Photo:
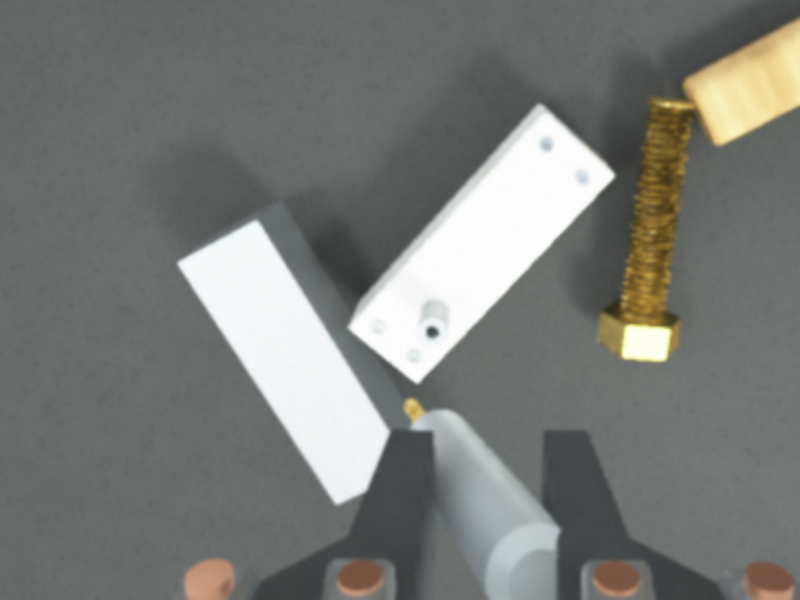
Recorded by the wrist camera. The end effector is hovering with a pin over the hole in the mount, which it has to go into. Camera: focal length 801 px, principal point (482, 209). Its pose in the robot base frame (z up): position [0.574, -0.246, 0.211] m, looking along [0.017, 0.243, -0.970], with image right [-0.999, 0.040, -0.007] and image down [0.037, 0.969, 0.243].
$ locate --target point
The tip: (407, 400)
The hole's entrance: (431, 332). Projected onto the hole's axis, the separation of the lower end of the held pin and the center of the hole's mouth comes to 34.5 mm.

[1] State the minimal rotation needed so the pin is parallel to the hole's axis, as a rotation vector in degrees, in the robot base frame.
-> [-10, 18, 0]

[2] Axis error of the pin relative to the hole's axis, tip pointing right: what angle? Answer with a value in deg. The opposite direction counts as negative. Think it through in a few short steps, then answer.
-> Tip at (407, 400)
50 mm back along its center line: (481, 502)
If it were straight, that would be at (370, 575)
The difference has a component of 95.1 px right
At about 7.32 px/mm, that's 95.1 / 7.32 = 13.0 mm
Its back end leans asin(13.0 / 50) = 15° that way, so its tip points left
Answer: -15

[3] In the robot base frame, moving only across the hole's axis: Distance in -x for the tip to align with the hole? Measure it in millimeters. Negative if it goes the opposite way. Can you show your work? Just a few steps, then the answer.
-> Move right ≈ 2.5 mm, along [-0.97, 0.23, 0.00]
Move away from the camera ≈ -0.2 mm, along [0.23, 0.97, 0.00]
x: 2.5 × -0.97 + -0.2 × 0.23 = -2.5 mm
Answer: 2.5

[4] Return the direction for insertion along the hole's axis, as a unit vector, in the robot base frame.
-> [0.00, 0.00, -1.00]

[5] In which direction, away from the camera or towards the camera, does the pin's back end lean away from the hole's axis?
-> Towards

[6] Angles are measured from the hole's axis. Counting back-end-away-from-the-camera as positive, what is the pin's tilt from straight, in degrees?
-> -14 degrees

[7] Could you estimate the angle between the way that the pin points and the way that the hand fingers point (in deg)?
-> 21 deg

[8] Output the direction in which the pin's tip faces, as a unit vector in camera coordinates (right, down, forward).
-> [-0.29, -0.05, 0.95]

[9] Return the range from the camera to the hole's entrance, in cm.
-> 19.4 cm

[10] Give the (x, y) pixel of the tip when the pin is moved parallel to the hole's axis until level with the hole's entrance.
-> (421, 332)

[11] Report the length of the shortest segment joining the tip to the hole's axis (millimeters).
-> 2.5 mm
